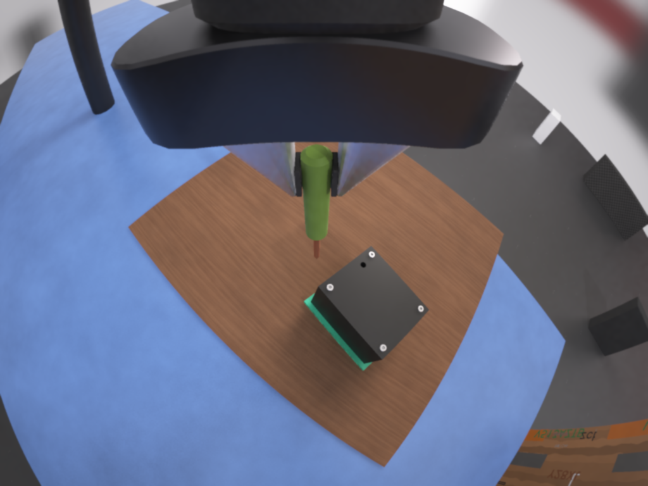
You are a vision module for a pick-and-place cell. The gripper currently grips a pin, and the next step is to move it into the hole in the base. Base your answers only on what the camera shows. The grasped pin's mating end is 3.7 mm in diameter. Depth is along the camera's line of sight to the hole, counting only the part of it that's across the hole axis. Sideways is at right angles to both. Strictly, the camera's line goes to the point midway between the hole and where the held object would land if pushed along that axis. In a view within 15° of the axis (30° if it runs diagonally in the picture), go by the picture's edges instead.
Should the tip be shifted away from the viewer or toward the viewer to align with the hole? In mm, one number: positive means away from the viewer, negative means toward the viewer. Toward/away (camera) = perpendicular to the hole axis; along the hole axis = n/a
16.2
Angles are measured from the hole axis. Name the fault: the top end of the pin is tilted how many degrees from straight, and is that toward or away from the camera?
6 degrees toward the camera
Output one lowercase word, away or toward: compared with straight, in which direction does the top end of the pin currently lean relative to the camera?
toward
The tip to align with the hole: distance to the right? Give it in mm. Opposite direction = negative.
29.9
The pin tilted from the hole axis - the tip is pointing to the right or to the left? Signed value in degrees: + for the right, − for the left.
7
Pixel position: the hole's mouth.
(363, 264)
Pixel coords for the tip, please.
(316, 258)
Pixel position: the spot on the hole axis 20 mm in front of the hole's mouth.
(372, 252)
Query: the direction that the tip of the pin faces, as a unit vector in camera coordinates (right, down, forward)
[-0.02, 0.45, 0.89]
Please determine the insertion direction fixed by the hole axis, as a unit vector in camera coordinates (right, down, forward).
[-0.18, 0.47, 0.86]
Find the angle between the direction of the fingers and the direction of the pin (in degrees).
0
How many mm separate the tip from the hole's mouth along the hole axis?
4.5 mm
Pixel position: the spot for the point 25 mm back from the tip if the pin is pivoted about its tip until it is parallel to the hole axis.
(323, 240)
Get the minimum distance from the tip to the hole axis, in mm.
34.0
